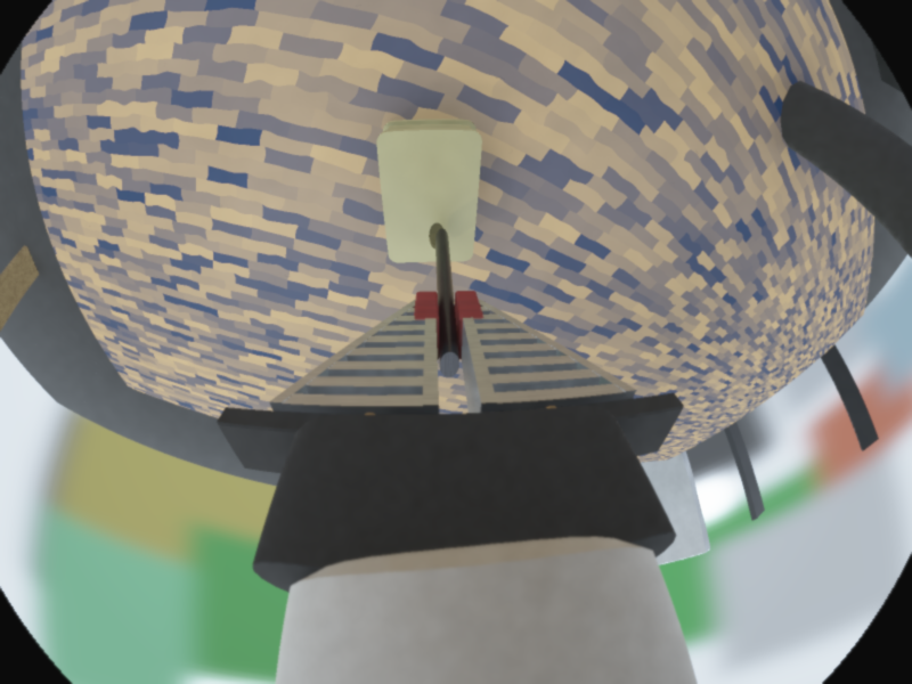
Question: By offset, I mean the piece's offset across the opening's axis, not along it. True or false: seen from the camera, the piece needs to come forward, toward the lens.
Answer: False
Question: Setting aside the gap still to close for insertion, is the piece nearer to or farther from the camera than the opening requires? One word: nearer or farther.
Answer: nearer
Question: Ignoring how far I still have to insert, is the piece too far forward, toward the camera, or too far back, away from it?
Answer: It's too far forward.
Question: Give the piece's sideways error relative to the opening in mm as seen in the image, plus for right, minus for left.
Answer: +2.5 mm
